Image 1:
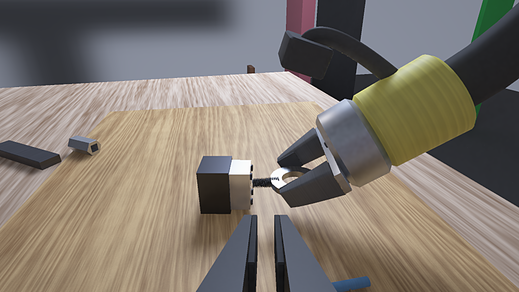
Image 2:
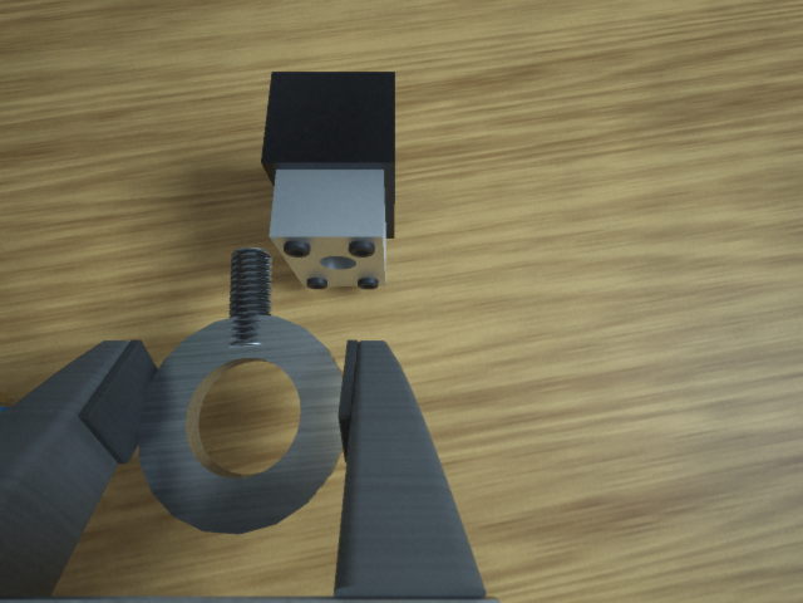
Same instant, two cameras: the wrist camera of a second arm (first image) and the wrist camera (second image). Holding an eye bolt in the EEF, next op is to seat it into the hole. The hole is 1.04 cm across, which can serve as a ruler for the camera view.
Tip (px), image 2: (252, 254)
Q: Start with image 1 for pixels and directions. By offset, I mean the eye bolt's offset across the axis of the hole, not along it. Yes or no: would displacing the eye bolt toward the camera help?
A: No
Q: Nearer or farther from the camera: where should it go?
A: farther
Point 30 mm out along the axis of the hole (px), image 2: (333, 371)
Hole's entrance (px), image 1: (250, 182)
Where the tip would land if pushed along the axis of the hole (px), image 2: (253, 245)
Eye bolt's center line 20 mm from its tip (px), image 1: (274, 182)
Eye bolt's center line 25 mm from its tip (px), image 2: (249, 354)
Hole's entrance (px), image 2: (337, 263)
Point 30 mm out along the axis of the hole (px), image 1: (282, 182)
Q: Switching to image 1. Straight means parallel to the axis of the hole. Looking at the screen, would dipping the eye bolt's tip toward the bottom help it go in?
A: No
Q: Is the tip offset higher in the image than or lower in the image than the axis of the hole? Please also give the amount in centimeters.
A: Lower, 0.06 cm
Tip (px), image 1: (252, 183)
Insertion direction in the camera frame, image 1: [-1.00, 0.00, 0.02]
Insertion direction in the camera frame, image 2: [0.00, -0.95, 0.31]
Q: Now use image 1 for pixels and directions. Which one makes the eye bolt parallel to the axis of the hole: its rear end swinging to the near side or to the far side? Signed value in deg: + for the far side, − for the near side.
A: -4.1
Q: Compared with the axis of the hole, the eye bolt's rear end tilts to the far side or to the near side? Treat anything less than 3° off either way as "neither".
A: Far side
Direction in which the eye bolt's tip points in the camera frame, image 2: [-0.09, -0.95, 0.31]
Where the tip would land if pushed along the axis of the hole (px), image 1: (249, 183)
